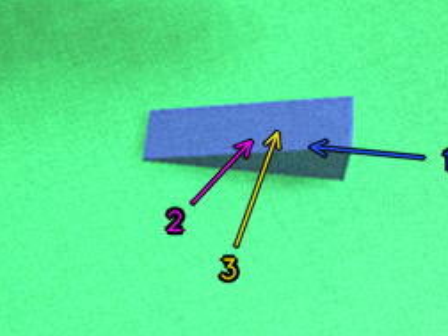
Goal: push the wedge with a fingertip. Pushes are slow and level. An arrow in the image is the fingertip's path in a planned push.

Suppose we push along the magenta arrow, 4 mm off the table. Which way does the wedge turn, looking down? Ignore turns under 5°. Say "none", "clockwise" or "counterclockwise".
clockwise
